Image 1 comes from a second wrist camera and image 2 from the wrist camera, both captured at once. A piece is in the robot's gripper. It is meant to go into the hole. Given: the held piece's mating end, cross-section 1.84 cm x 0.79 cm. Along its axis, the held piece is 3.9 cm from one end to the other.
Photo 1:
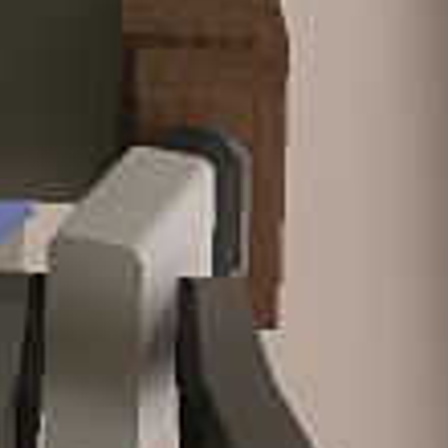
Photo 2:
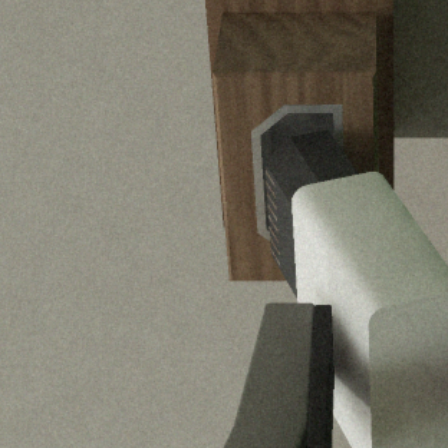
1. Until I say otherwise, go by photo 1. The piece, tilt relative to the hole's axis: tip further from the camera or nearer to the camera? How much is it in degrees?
Further, 3 degrees
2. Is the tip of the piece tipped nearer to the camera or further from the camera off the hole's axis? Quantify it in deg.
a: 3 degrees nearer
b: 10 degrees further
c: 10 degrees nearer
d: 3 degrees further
d
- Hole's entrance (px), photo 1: (206, 211)
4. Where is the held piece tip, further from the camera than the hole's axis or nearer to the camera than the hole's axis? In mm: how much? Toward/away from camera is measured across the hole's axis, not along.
Nearer, 1.7 mm
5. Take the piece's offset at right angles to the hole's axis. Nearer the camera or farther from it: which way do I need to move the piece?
Farther from it.
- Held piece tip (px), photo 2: (298, 201)
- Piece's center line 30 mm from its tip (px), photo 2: (387, 342)
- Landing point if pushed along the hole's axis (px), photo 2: (299, 195)
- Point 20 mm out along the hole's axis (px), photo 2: (292, 278)
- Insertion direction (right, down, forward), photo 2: [-0.03, -0.61, 0.79]
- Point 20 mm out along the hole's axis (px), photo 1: (214, 291)
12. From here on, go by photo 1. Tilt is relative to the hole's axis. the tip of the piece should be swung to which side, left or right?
left
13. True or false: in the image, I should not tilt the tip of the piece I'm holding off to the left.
False
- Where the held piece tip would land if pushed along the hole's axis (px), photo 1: (207, 198)
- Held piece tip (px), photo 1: (208, 203)
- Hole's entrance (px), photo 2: (299, 183)
